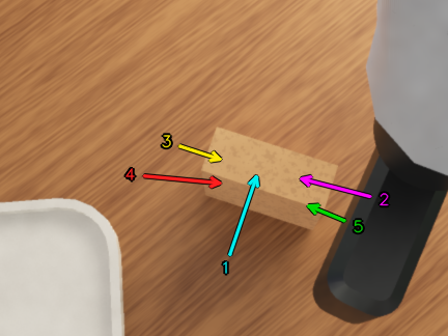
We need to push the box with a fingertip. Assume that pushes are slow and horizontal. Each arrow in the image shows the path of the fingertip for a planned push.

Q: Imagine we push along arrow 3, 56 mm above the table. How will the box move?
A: It slides along with almost no turn.
